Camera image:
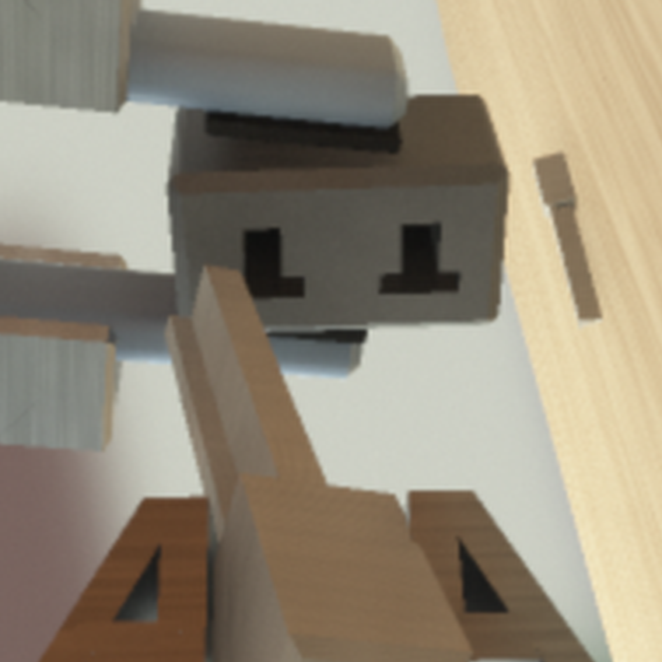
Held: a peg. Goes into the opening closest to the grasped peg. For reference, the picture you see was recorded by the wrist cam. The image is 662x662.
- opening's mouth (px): [262, 264]
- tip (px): [212, 304]
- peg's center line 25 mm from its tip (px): [247, 407]
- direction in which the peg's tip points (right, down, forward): [-0.20, -0.43, 0.88]
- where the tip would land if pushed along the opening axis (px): [214, 276]
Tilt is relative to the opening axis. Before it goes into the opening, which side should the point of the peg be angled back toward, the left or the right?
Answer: It should be angled back toward the right.
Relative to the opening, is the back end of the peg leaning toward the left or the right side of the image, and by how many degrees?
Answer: Toward the right side, 9 degrees
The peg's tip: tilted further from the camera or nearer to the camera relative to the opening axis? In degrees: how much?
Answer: 10 deg further
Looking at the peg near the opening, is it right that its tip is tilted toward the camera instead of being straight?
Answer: No
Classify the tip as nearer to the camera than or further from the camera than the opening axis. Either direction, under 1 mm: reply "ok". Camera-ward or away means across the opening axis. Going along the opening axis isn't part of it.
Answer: further
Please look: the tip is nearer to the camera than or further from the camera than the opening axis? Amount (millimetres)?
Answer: 2 mm further
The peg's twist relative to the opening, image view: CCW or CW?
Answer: CW
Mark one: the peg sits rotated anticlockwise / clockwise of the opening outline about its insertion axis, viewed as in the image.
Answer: clockwise
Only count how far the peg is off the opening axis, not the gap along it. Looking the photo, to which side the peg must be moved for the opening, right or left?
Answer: Right
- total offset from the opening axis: 6 mm
